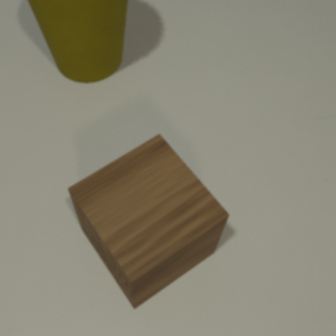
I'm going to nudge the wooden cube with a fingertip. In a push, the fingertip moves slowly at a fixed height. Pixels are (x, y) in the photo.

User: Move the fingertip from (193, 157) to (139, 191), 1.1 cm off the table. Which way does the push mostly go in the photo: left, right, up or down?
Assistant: left

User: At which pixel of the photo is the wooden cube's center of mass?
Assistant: (146, 223)

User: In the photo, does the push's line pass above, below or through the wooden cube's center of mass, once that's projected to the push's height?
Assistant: Above it

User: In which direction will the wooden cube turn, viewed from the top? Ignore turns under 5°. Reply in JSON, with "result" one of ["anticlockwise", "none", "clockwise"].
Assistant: {"result": "anticlockwise"}
